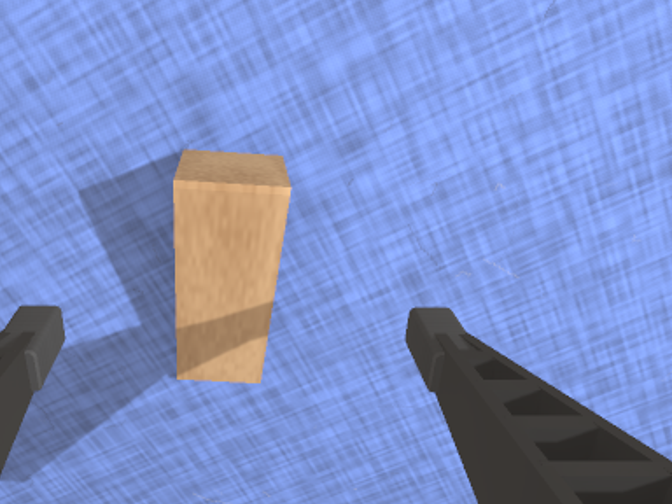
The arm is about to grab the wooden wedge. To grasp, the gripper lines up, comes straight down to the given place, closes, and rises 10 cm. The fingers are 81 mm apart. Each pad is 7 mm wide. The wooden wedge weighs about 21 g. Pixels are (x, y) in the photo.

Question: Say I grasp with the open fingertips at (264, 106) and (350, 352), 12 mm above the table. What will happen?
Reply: It slips out as the fingers close.
